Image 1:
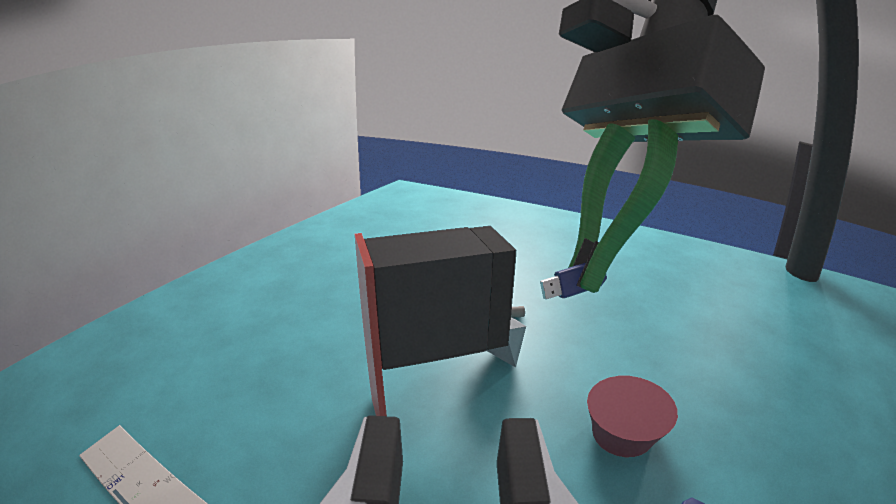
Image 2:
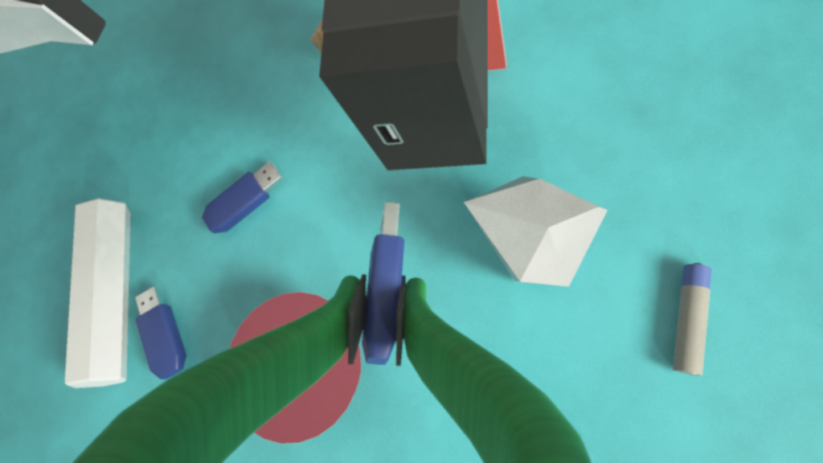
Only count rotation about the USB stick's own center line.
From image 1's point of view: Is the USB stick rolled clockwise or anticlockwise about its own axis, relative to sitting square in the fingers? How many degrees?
9° anticlockwise
